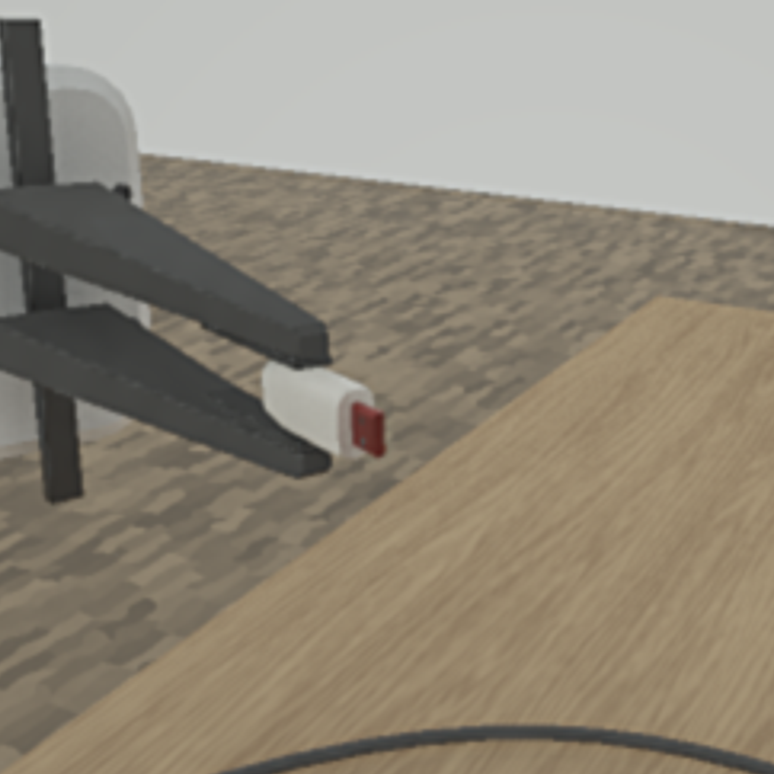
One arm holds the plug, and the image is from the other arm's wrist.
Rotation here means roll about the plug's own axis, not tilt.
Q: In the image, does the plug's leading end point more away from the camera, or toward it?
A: toward
